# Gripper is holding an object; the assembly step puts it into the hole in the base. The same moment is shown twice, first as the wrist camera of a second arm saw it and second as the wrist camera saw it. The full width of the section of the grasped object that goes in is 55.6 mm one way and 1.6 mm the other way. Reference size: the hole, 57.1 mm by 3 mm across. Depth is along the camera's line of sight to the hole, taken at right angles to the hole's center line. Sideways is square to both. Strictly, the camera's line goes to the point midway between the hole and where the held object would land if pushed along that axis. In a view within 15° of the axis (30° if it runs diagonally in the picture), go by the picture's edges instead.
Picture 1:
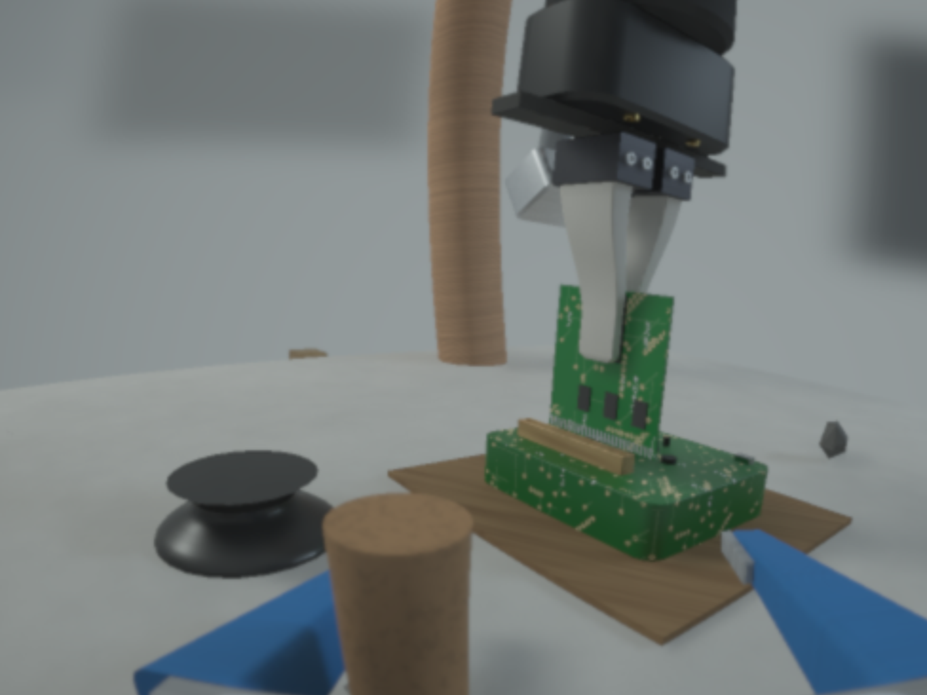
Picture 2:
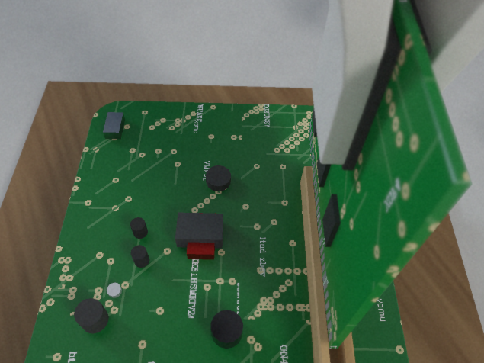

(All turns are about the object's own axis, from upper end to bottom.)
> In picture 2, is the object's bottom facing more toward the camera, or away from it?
away
